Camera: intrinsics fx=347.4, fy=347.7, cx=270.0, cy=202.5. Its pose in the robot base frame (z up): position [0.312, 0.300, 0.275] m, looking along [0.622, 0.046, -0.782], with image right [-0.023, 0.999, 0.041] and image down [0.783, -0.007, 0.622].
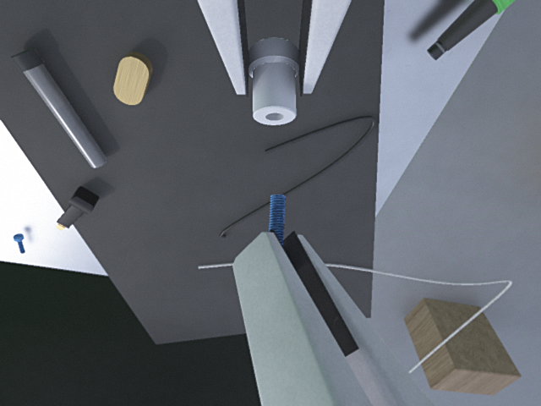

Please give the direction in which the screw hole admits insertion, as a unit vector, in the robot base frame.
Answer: [-0.66, 0.00, -0.75]
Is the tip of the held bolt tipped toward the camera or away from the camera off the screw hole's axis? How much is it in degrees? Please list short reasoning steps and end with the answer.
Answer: If it were straight, the held bolt would be seen about 79° from end-on
It's seen about 74° from end-on
Its rear end leans 79 - 74 = 5° toward the camera, so its tip points away from the camera
Answer: 5 degrees away
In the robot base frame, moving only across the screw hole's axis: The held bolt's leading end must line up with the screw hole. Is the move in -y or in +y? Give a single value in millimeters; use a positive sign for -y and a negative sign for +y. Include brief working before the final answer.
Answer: Move right ≈ -0.7 mm, along [-0.05, 1.00, 0.04]
Move away from the camera ≈ 1.0 mm, along [0.75, 0.07, -0.66]
y: -0.7 × 1.0 + 1.0 × 0.07 = -0.6 mm
Answer: 0.6
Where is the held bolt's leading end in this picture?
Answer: [278, 196]
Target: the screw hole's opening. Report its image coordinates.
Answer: [274, 116]
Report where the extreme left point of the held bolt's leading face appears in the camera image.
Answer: [270, 195]
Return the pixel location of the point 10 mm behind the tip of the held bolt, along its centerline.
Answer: [276, 227]
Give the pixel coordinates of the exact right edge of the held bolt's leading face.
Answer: [285, 196]
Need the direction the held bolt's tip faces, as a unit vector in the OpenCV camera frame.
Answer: [0.05, -0.97, 0.25]
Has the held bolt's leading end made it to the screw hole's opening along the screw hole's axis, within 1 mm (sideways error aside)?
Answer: No
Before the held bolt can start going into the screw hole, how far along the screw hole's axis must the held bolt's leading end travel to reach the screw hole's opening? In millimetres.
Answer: 27.0 mm
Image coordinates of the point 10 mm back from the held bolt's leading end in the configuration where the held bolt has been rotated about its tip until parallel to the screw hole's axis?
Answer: [278, 227]
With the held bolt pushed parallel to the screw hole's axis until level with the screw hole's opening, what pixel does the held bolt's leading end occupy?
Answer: [276, 115]
